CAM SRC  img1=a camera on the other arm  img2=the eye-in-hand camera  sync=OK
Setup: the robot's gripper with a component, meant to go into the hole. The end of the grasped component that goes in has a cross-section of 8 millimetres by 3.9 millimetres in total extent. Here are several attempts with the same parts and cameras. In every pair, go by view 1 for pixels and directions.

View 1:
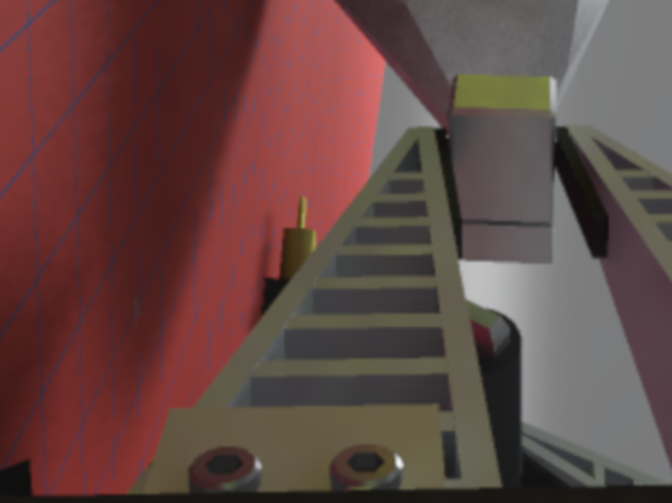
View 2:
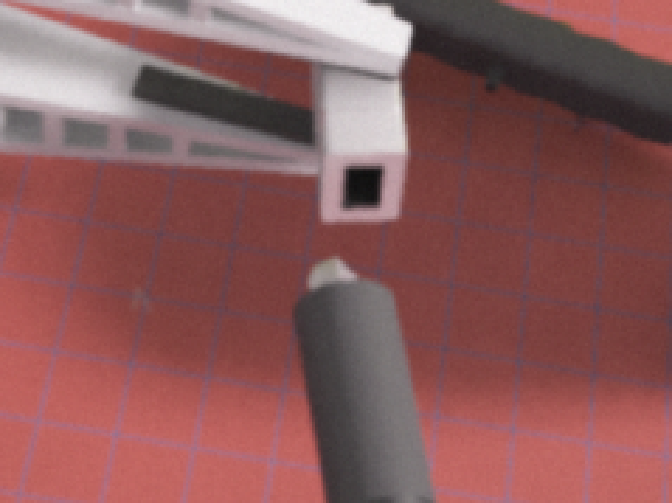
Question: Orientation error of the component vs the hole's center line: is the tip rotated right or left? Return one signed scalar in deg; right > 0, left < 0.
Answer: -0.7
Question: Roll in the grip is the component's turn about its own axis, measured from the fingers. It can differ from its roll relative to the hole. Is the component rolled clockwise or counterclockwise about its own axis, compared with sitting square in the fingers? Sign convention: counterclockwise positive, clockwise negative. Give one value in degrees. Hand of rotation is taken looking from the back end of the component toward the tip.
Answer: 30.3
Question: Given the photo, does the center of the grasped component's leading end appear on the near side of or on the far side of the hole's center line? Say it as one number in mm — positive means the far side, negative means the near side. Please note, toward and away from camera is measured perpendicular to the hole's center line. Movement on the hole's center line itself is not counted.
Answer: -3.5
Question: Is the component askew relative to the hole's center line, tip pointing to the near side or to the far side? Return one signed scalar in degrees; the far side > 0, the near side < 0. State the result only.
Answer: -5.6
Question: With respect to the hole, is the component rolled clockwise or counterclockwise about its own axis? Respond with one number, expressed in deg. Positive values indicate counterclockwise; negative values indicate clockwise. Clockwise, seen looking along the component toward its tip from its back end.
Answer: 30.3
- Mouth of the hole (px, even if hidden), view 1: (502, 239)
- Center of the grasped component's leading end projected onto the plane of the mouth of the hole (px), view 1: (477, 256)
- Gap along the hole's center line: 10.1 mm

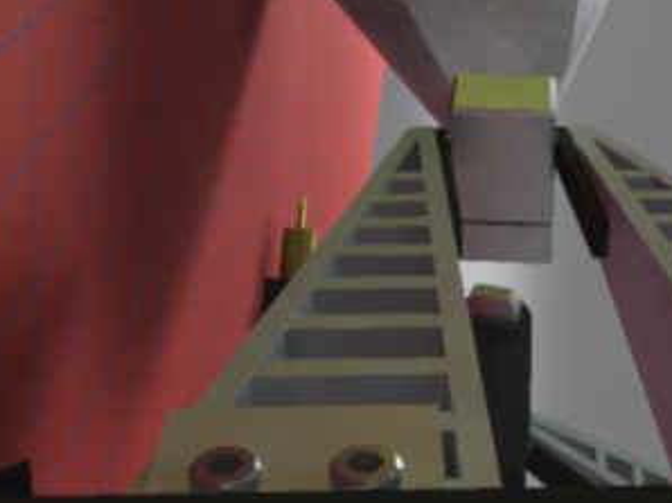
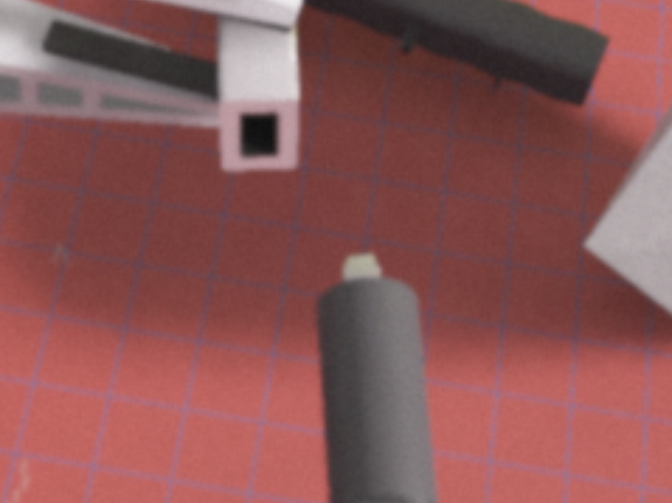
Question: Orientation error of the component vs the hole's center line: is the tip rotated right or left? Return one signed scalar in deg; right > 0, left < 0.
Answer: 0.0
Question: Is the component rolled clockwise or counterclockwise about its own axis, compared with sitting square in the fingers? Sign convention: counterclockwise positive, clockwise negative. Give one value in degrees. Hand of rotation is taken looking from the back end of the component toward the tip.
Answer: 11.2
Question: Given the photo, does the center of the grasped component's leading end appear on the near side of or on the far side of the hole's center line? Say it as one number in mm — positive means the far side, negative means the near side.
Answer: 11.9
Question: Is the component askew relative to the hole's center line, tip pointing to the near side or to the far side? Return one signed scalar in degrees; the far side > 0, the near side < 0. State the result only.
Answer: 0.0
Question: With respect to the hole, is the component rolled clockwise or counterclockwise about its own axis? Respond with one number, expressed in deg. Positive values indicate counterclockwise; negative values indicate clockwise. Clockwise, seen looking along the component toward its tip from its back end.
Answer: 11.2
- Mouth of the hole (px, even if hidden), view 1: (502, 239)
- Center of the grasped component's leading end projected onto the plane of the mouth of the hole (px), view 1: (492, 188)
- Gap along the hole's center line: 19.4 mm

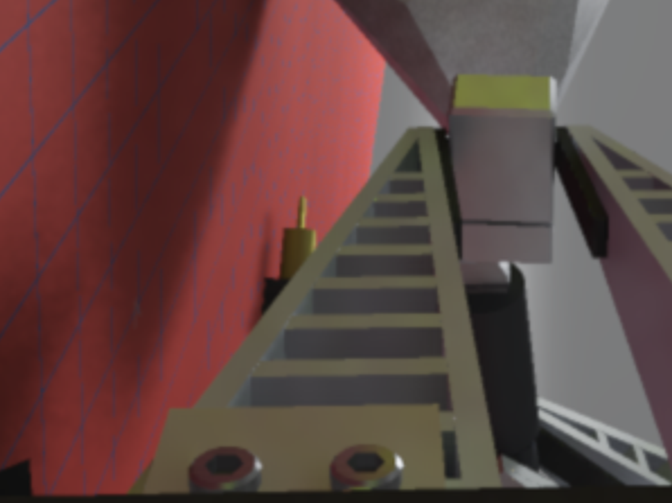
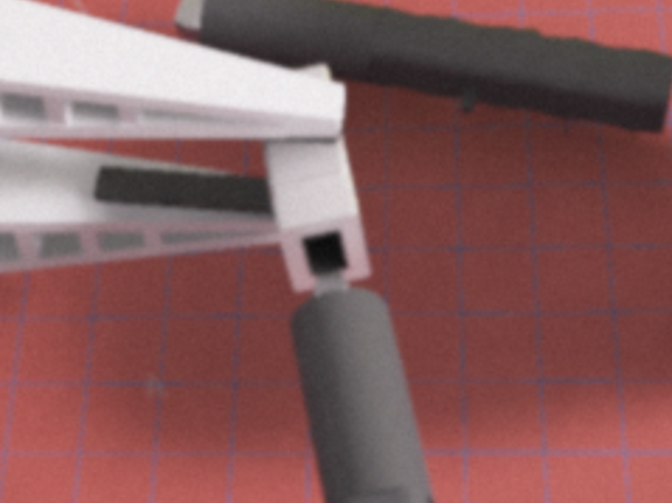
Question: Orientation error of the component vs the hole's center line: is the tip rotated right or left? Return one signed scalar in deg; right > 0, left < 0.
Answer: -5.3
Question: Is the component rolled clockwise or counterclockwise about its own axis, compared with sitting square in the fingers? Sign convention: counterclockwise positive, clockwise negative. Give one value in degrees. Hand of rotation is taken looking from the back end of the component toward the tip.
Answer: 9.9
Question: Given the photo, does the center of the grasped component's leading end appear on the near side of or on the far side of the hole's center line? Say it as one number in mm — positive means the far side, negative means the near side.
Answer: 0.0
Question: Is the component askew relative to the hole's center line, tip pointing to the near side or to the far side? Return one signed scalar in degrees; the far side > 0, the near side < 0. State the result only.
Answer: -0.8
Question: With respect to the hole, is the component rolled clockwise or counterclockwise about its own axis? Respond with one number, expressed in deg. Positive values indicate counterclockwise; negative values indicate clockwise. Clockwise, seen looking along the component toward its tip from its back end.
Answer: -0.6
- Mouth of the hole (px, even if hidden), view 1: (502, 239)
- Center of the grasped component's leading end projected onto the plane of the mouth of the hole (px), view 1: (477, 239)
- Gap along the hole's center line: 2.7 mm

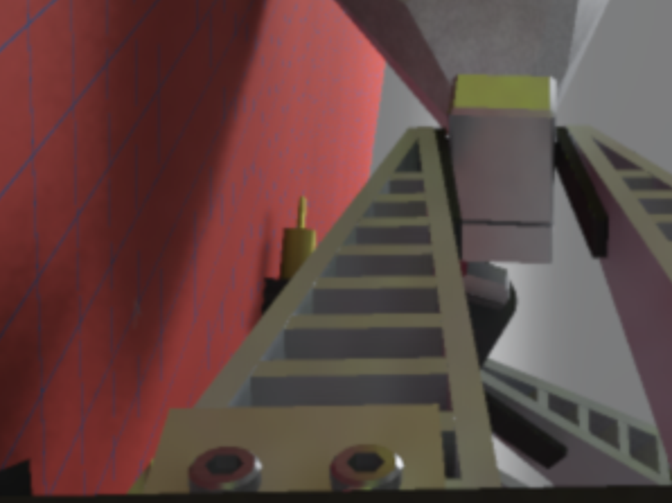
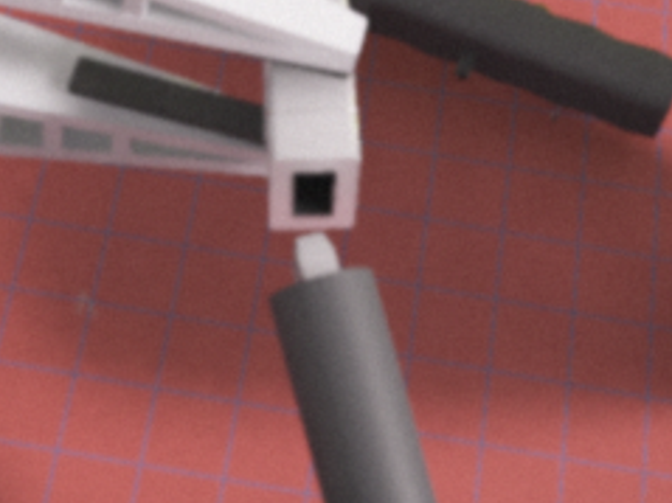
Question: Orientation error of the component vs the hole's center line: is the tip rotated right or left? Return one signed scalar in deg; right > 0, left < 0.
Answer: 18.6
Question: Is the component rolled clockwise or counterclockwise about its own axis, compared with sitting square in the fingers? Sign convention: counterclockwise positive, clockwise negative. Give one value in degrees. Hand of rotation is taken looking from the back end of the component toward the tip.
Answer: -2.3
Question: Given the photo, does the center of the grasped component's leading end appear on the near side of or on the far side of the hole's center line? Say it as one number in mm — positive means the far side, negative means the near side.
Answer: -0.8
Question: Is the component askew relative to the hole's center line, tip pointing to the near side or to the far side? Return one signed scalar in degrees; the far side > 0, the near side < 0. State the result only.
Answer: -14.5
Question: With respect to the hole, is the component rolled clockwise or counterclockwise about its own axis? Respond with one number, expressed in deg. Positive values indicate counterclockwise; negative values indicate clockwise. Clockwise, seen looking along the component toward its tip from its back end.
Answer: 0.0
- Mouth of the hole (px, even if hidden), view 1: (502, 239)
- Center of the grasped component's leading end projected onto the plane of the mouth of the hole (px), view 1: (487, 243)
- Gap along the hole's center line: 4.9 mm

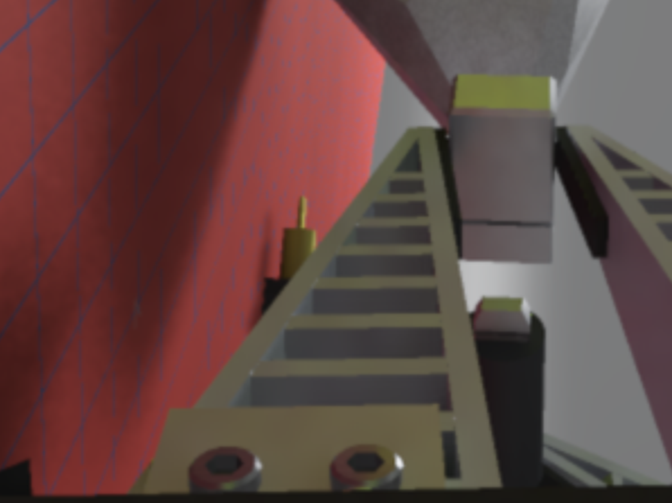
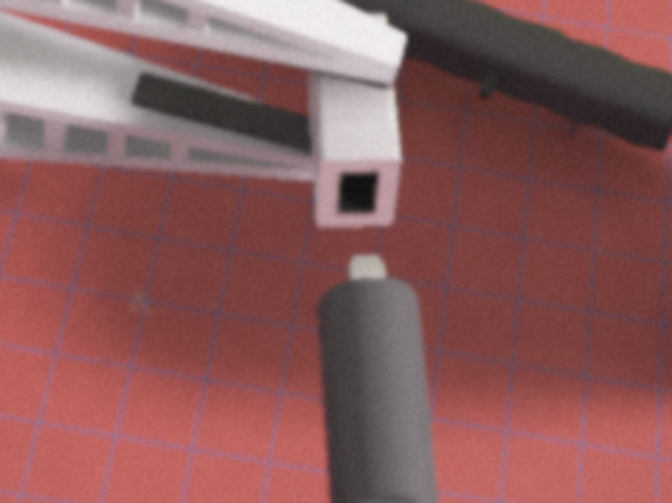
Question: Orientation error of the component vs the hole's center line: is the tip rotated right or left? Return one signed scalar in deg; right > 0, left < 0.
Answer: 0.0
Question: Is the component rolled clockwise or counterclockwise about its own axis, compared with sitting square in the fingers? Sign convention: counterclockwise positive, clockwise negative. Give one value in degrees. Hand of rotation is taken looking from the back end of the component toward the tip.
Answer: 0.0
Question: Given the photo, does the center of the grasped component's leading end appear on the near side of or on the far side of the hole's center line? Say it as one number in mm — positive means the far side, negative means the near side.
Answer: 0.0
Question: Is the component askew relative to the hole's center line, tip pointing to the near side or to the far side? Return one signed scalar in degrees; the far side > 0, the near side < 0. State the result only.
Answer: 0.0
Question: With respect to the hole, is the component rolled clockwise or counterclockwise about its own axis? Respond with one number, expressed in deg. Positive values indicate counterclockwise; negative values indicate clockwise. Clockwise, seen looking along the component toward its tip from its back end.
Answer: 0.0
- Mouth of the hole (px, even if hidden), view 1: (502, 239)
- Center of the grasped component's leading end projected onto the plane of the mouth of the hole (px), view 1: (502, 239)
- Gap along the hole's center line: 11.3 mm
